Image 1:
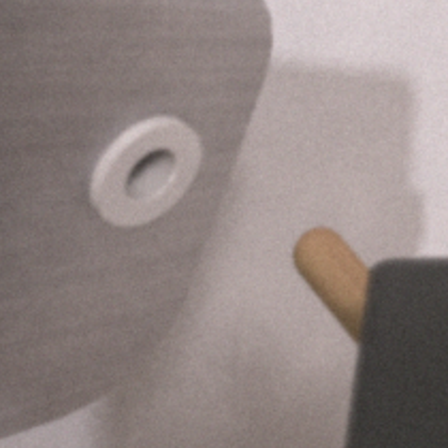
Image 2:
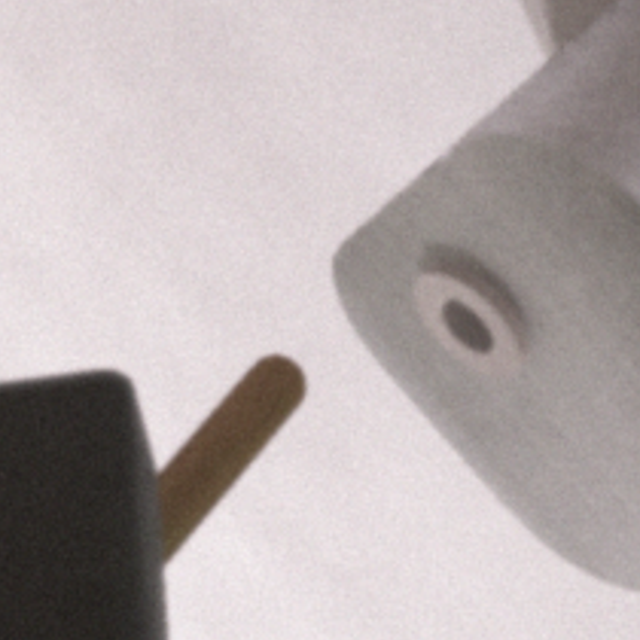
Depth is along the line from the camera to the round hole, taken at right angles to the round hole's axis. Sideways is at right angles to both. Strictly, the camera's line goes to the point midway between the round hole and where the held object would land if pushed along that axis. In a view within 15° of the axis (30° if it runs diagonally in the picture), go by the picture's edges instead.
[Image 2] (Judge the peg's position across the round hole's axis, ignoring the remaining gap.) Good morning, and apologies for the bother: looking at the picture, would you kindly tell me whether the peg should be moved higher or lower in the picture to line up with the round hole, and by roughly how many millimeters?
Lower, by 6 mm

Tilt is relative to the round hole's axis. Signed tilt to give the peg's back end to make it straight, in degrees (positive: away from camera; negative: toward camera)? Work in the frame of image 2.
+7°

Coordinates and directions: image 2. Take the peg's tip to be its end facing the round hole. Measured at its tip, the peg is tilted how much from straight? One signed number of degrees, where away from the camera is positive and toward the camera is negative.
+7°

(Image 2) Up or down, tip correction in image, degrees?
Down 6°

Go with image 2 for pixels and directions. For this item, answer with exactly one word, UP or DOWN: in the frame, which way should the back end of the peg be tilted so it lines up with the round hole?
UP

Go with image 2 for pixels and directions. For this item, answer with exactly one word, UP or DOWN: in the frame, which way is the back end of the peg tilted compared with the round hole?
DOWN
